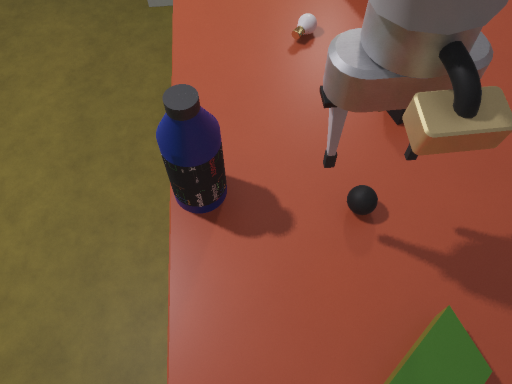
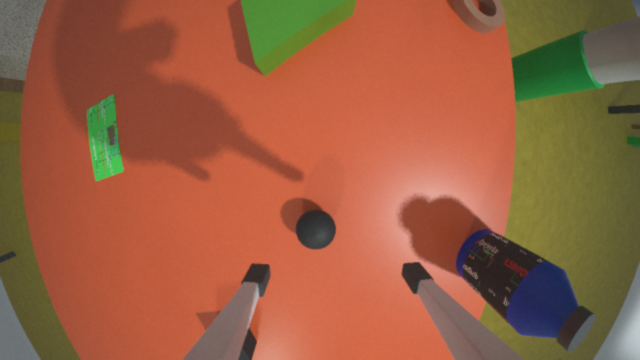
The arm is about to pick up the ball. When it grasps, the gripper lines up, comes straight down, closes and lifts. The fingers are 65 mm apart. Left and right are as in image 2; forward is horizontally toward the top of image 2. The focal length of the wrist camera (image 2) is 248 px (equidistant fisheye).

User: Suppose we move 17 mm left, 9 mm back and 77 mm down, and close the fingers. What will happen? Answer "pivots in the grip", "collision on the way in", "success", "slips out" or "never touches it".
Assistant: success
